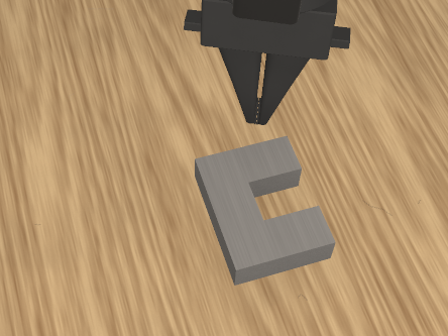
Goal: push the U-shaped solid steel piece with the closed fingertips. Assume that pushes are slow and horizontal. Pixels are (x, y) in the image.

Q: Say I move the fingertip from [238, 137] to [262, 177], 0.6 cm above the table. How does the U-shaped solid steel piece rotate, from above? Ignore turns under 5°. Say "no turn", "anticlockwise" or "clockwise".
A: clockwise

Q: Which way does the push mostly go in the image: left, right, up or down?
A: down
